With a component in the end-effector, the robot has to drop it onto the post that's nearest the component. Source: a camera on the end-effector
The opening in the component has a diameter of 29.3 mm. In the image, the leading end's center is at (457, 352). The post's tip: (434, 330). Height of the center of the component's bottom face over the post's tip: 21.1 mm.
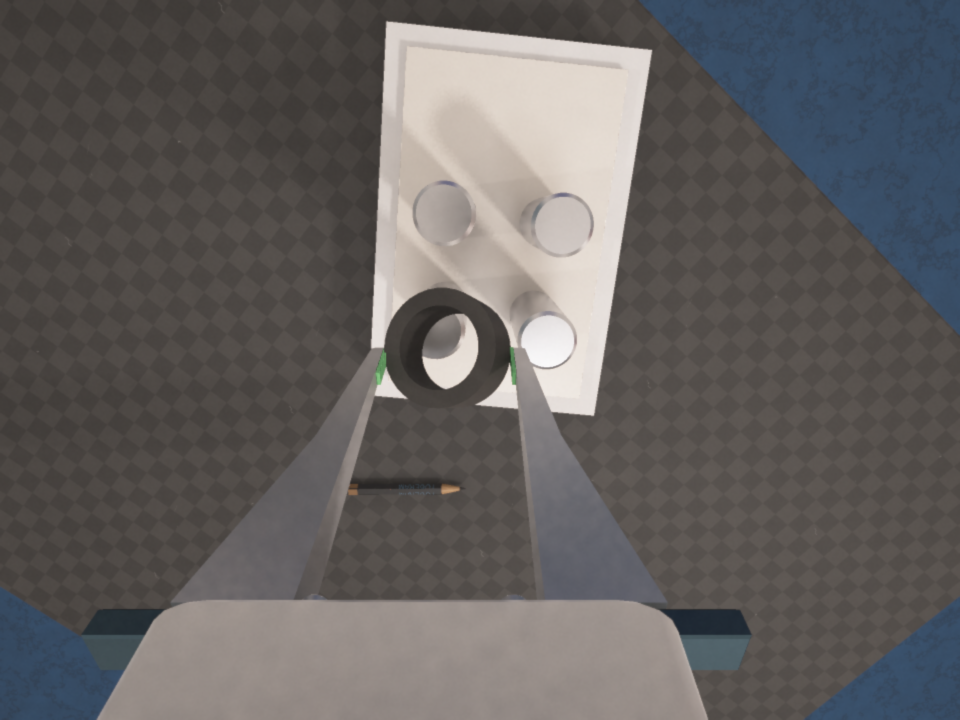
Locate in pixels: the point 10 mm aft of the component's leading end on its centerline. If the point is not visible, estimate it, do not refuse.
(447, 349)

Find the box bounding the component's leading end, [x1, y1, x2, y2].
[407, 297, 511, 407]

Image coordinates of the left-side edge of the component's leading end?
(407, 353)

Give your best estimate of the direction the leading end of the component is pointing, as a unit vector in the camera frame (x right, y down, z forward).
[0.32, 0.07, 0.94]

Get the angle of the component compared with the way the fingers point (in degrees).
38

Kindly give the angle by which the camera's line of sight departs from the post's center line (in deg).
13

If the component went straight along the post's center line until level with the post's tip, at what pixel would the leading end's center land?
(459, 339)

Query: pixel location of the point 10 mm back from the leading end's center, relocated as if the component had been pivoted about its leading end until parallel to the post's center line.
(456, 359)

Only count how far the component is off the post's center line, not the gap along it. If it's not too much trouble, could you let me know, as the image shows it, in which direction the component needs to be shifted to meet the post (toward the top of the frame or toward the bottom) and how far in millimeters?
Toward the top of the frame, 3.8 mm

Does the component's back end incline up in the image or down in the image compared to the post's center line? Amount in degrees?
18 deg up

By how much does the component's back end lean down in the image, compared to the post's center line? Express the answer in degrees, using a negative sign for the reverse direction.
-18

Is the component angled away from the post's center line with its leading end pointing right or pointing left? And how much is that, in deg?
19 deg right

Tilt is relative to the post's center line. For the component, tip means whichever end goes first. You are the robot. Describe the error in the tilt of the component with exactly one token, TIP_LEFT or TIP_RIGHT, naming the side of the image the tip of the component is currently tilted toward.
TIP_RIGHT
